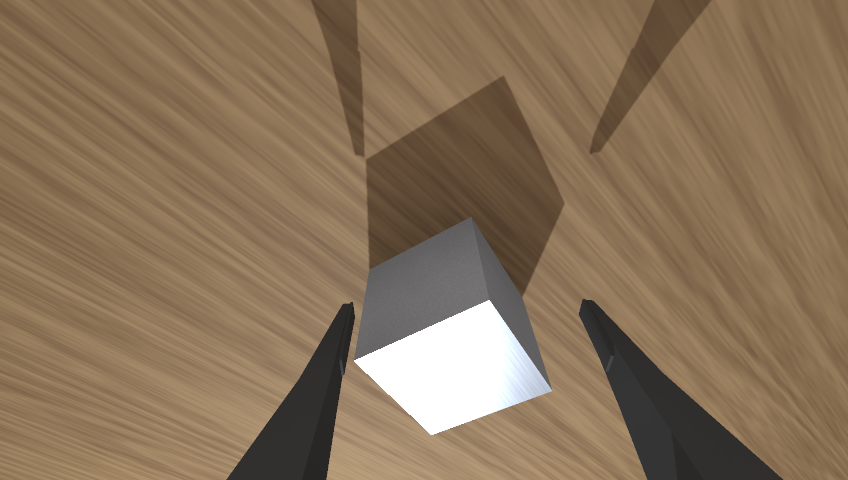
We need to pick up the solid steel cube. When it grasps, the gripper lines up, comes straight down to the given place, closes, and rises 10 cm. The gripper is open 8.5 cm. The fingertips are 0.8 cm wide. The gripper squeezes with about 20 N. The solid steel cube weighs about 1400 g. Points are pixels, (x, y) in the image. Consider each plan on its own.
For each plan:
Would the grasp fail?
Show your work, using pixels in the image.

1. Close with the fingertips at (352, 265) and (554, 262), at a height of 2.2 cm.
Way in: clear.
The fingers overlap it by 3.4 cm from their tips.
They meet a corner or a slope.
That's too steep for friction to hold.
Answer: Yes

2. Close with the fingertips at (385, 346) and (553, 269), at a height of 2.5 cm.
Way in: clear.
The fingers overlap it by 3.1 cm from their tips.
Width at the pads: 5.6 cm
Once gripped, the pads press on it head-on.
Weight: about 1400 g
Center of mass: (451, 324), 0.2 cm horizontally from the middle of where it's gripped
The pads can hold that.
Answer: No

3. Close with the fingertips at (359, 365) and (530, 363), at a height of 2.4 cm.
Way in: clear.
The fingers overlap it by 3.2 cm from their tips.
They meet a corner or a slope.
That's too steep for friction to hold.
Answer: Yes

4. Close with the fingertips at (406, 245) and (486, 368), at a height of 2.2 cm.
Way in: clear.
The fingers overlap it by 3.5 cm from their tips.
Width at the pads: 5.6 cm
Once gripped, the pads press on it head-on.
Weight: about 1400 g
Center of mass: (451, 324), 0.0 cm horizontally from the middle of where it's gripped
The pads can hold that.
Answer: No

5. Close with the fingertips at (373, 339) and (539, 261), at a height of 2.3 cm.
Way in: clear.
The fingers overlap it by 3.4 cm from their tips.
Width at the pads: 5.6 cm
Once gripped, the pads press on it head-on.
Weight: about 1400 g
Center of mass: (451, 324), 0.7 cm horizontally from the middle of where it's gripped
The pads can hold that.
Answer: No

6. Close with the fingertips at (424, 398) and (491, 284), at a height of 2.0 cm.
Way in: a finger hits the solid steel cube at (497, 344).
Answer: Yes

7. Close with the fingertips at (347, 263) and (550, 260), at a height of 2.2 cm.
Way in: clear.
The fingers overlap it by 3.4 cm from their tips.
They meet a corner or a slope.
That's too steep for friction to hold.
Answer: Yes

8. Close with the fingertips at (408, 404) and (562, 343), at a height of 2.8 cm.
Way in: clear.
Between the pads: nothing. They close 0.7 cm to the side of it.
Answer: Yes
